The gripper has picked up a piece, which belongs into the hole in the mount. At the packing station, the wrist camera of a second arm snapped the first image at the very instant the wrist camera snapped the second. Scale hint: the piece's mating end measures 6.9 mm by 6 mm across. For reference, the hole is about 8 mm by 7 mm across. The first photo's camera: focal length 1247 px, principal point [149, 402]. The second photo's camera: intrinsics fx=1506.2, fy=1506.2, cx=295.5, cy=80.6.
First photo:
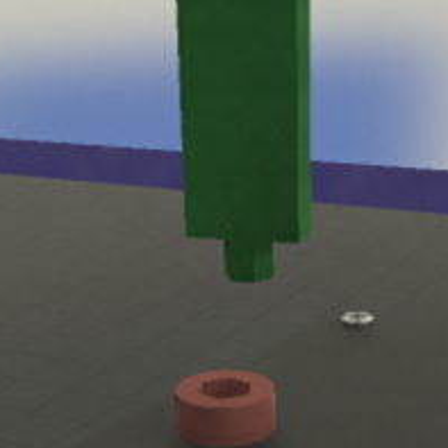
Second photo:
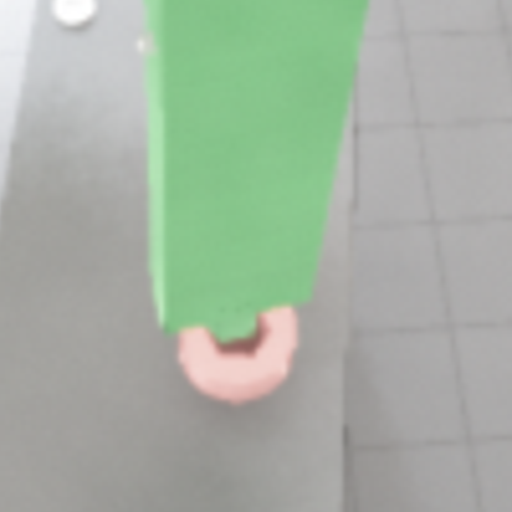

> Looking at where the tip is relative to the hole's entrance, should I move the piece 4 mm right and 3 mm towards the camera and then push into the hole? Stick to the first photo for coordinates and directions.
Not yet. That move goes the wrong way. Turn the piece 19 deg clockwise, as seen from its upper end. Move the piece 4 mm left and 3 mm towards the camera. Then guide it straight in.
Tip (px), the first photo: [249, 276]
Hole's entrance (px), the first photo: [224, 388]
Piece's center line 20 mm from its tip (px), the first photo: [245, 127]
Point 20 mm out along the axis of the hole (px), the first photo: [220, 247]
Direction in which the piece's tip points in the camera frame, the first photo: [0.05, 0.92, 0.38]
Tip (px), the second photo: [229, 314]
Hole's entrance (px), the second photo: [238, 328]
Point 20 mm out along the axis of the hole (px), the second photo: [244, 256]
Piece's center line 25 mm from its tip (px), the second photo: [238, 211]
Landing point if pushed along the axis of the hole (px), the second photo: [226, 365]
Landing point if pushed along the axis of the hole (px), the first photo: [251, 379]
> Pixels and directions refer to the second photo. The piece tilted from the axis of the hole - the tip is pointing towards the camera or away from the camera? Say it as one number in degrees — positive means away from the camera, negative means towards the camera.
0
